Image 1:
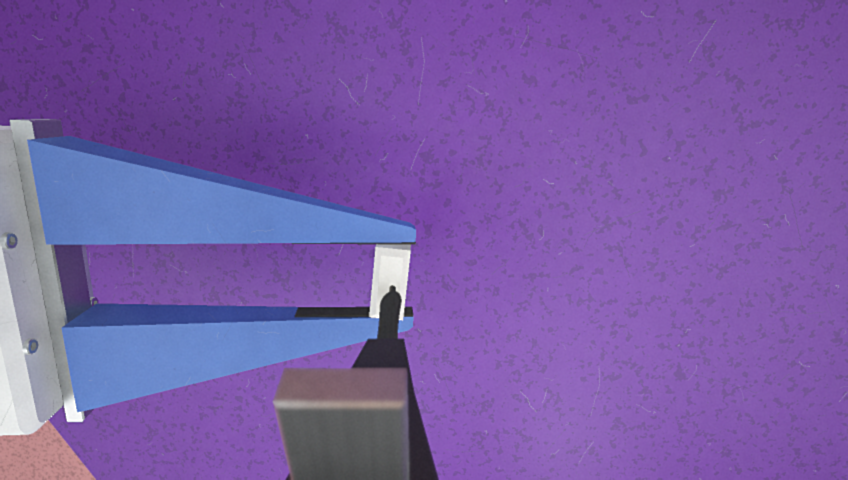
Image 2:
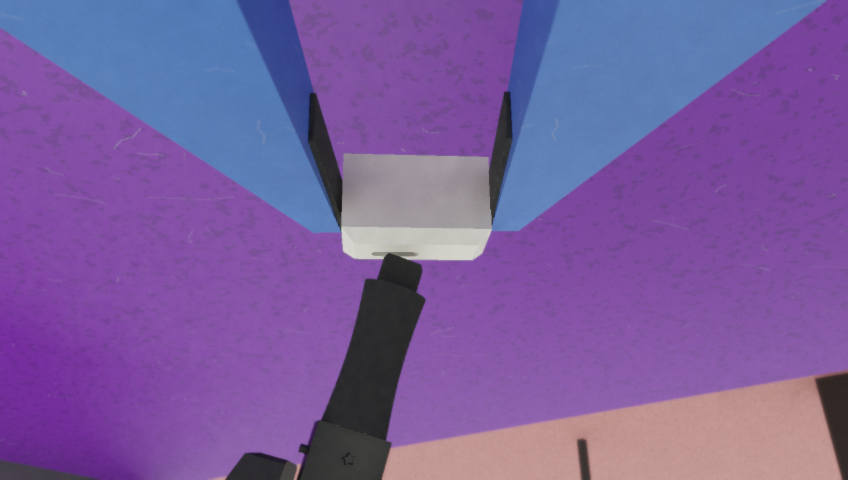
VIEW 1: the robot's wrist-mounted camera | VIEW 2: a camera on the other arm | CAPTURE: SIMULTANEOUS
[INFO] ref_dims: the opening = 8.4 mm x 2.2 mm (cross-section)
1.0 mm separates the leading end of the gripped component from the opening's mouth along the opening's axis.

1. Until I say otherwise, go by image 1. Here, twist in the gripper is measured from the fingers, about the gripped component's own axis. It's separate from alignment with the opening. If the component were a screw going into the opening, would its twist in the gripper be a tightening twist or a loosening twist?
It would be a tightening twist of 19.5 degrees.
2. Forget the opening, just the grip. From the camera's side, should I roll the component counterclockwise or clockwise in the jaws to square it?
counterclockwise
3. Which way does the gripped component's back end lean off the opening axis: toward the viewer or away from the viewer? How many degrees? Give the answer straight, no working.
15.8° away
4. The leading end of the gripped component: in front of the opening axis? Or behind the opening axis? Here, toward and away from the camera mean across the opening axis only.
in front
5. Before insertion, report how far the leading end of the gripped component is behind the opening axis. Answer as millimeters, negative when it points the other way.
-1.7
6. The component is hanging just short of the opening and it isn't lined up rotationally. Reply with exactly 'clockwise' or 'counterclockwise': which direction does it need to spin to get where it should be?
counterclockwise
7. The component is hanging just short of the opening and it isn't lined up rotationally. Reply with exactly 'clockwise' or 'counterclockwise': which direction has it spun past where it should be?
clockwise
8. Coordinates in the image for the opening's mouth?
(391, 296)
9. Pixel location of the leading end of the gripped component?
(391, 293)
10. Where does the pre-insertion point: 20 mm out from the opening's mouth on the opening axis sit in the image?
(388, 321)
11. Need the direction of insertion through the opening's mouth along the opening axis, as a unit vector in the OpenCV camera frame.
[-0.02, -0.26, 0.97]
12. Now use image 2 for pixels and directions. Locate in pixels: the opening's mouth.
(395, 254)
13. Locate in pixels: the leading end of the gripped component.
(404, 259)
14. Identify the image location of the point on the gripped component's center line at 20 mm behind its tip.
(372, 368)
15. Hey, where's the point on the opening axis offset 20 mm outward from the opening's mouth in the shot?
(394, 366)
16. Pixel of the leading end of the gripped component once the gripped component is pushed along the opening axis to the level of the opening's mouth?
(404, 254)
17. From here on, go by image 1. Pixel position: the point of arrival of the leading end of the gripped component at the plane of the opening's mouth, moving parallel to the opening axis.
(391, 291)
